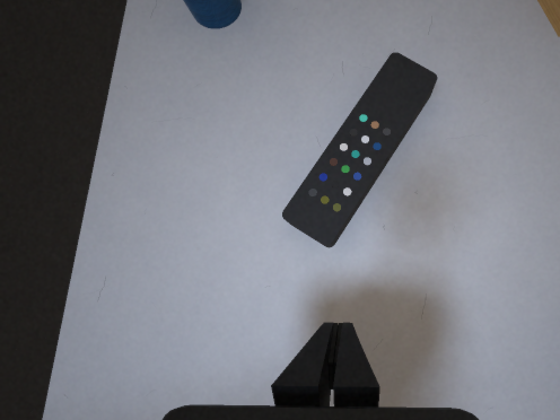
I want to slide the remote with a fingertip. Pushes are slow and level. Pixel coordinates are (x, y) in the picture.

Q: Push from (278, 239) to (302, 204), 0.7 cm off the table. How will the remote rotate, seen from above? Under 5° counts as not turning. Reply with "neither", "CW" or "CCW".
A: neither
